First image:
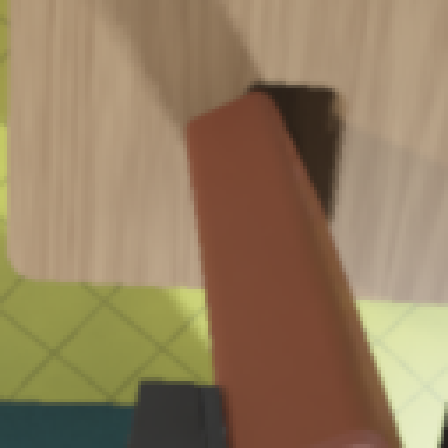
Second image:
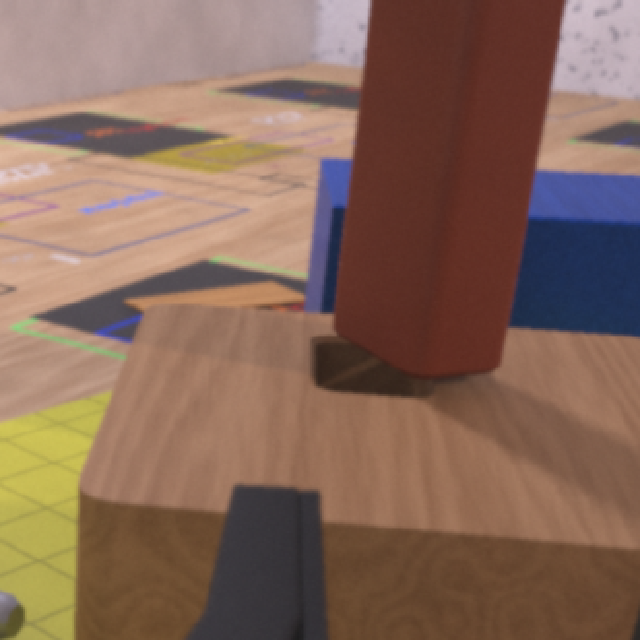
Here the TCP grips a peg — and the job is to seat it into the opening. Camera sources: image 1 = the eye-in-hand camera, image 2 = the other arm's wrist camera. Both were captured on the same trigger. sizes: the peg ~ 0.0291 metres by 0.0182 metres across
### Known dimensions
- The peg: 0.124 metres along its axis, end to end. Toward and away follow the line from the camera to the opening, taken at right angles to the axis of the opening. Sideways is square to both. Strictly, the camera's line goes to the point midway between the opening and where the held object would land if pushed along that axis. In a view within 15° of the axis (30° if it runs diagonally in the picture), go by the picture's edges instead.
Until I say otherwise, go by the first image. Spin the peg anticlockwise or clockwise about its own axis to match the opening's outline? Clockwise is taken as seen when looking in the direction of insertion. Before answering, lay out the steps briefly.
Across its leading end, its midline runs from [215, 185] to [290, 152]
Matched to the opening, that would run from [212, 166] to [294, 172]
So it's rolled about 29° anticlockwise
Final answer: clockwise
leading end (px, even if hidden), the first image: [253, 169]
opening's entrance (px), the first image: [289, 158]
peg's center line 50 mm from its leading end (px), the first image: [280, 276]
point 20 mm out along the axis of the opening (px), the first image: [301, 195]
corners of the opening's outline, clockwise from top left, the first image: [247, 82], [344, 89], [327, 231], [235, 225]
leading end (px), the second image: [412, 351]
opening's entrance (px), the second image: [370, 364]
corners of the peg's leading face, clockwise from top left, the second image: [332, 332], [409, 325], [499, 372], [417, 381]
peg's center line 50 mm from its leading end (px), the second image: [459, 38]
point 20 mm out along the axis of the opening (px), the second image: [385, 247]
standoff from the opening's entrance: 2.2 mm
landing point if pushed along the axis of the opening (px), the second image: [411, 364]
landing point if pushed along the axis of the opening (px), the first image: [252, 165]
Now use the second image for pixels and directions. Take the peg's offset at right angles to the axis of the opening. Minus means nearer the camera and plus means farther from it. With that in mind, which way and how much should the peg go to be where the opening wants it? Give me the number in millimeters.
-2.6 mm
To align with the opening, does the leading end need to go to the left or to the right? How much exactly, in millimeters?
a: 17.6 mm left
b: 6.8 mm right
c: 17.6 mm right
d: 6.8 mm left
d
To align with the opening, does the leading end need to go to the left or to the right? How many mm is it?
left, 6.8 mm
